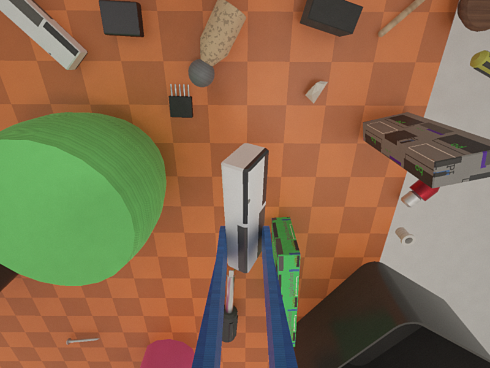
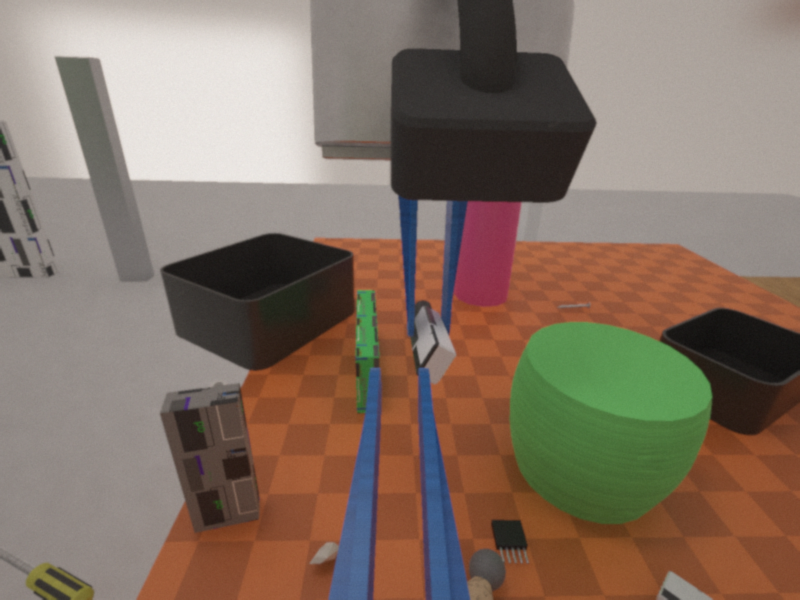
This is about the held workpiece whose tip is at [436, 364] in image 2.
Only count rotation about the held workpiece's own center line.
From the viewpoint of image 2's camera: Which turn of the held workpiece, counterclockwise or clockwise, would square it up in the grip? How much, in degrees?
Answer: counterclockwise, 29 degrees
